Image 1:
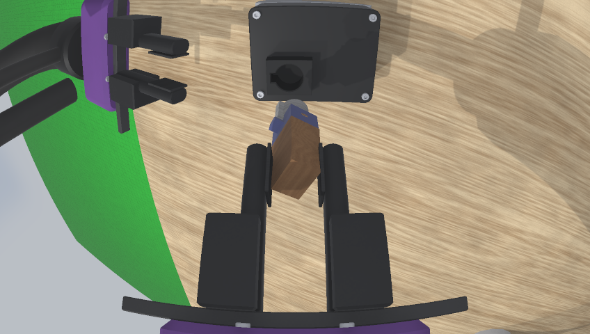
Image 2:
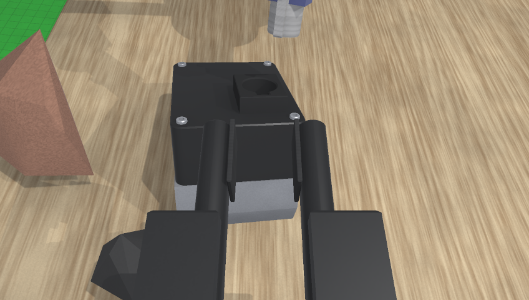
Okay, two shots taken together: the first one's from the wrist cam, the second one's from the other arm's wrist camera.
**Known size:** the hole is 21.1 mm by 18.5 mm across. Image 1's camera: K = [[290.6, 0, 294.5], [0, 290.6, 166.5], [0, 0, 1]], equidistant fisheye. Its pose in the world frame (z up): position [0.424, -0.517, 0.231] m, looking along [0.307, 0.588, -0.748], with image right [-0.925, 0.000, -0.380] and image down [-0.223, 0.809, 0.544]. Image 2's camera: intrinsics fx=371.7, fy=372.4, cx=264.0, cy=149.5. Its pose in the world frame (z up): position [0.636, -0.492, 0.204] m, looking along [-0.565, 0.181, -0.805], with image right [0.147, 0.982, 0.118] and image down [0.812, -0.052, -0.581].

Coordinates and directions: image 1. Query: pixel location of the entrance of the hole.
x=289, y=78

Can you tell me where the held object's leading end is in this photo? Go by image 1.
x=294, y=110

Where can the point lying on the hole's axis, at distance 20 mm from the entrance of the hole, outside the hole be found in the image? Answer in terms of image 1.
x=287, y=88

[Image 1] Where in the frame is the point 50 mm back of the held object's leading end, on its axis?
x=295, y=165

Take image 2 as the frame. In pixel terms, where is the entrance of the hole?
x=259, y=84

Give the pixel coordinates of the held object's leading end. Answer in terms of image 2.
x=283, y=33

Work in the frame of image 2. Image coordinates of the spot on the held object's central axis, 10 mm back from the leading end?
x=286, y=12

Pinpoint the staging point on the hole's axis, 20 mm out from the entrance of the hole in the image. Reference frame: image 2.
x=261, y=47

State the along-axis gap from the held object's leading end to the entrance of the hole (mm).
25.8 mm

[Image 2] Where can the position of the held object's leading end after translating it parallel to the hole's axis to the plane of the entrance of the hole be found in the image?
x=279, y=81

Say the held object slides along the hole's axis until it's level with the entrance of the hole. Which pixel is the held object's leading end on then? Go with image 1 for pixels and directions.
x=295, y=94

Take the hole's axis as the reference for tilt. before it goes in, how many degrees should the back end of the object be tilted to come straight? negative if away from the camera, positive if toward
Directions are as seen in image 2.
+3°

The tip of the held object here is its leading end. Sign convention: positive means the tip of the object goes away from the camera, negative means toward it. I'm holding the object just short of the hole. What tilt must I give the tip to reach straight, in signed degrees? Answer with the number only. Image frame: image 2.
3

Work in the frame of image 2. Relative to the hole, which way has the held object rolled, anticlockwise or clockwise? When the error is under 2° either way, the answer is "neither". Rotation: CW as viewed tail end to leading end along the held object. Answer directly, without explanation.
clockwise

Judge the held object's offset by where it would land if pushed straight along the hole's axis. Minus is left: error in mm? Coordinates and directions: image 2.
10.5 mm

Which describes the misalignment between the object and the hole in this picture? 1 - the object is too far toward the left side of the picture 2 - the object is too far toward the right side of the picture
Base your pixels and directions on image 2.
2

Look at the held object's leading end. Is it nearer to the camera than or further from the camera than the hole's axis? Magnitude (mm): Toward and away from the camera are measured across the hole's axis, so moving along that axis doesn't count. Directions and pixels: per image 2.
further, 6.4 mm

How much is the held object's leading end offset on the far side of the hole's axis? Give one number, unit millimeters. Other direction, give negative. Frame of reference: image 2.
6.4

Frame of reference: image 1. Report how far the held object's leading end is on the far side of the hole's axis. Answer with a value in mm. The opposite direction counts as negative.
11.2

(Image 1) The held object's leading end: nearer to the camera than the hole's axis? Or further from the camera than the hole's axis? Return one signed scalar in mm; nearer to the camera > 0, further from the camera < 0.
-11.2
